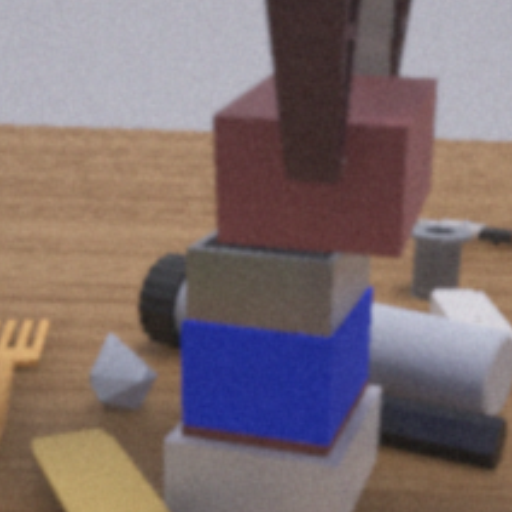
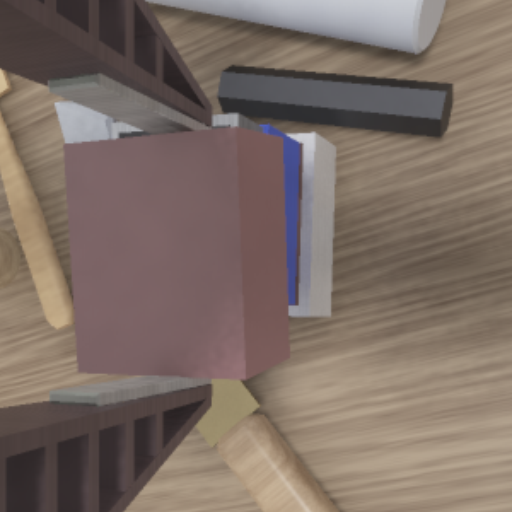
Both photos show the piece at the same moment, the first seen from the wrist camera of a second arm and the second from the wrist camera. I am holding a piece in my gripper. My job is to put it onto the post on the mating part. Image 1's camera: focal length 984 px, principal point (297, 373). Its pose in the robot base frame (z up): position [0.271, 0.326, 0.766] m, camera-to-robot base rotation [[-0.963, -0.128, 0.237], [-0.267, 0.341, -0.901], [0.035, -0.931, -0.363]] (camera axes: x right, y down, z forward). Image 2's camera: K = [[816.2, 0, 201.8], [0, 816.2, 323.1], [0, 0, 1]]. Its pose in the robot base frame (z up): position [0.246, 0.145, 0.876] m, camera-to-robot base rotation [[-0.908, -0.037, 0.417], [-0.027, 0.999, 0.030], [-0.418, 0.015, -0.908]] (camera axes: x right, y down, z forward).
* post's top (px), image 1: (285, 234)
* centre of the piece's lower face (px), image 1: (332, 214)
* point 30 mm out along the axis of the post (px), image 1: (290, 89)
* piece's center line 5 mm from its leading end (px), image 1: (332, 190)
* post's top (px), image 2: (170, 208)
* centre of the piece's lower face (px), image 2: (206, 251)
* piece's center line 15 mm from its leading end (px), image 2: (173, 255)
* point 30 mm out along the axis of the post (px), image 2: (96, 189)
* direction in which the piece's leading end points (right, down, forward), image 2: [0.42, -0.13, 0.90]
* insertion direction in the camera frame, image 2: [0.42, -0.02, 0.91]
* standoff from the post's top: 7.4 mm
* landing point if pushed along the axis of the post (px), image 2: (221, 254)
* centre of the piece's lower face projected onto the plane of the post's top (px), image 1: (330, 250)
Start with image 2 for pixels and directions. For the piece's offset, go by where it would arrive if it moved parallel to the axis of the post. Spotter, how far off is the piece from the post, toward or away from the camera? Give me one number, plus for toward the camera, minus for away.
+13.9 mm
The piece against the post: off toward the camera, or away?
toward the camera
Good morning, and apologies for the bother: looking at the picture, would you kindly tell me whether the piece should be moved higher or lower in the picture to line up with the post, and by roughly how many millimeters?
Higher, by 7.4 mm
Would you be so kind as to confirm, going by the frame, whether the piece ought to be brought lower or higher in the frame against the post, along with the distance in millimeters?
Higher, 7.4 mm
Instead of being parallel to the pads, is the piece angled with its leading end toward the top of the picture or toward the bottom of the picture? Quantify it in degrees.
6° up
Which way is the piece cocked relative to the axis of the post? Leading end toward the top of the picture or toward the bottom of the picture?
up
